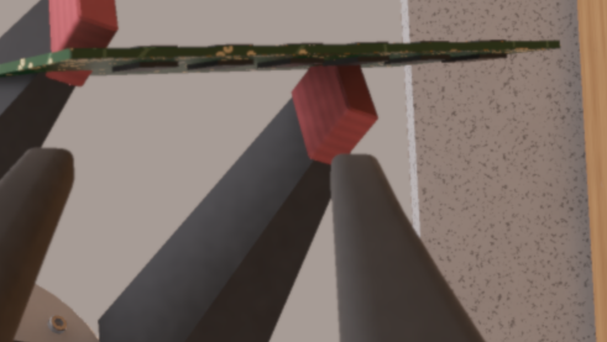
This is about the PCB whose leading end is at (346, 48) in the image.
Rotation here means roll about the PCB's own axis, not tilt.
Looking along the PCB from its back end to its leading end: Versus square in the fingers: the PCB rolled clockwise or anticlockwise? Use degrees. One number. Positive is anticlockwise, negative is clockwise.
-18

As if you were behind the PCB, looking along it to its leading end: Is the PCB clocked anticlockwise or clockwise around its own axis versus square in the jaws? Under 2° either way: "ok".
Clockwise

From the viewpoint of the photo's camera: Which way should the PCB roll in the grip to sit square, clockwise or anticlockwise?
Clockwise
